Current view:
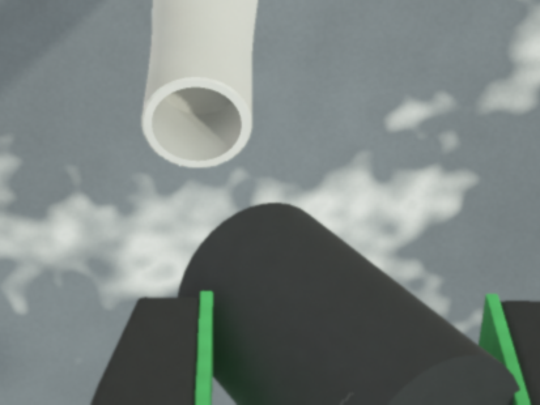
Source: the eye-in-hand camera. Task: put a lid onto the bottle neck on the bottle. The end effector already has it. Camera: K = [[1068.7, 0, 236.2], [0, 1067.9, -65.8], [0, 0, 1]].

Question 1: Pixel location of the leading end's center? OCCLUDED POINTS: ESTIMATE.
[253, 283]
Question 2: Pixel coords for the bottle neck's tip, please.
[196, 124]
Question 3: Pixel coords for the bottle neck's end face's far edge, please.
[196, 168]
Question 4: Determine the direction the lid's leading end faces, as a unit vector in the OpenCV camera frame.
[-0.49, -0.20, 0.85]
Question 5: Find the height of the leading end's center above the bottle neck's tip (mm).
23 mm
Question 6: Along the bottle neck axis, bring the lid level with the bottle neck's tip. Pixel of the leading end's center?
[252, 125]
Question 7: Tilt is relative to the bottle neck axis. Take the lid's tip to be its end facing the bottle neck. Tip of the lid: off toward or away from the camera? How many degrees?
Away, 13°
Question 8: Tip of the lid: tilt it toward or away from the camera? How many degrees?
Toward, 13°
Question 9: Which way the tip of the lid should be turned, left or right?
It should be turned to the right.
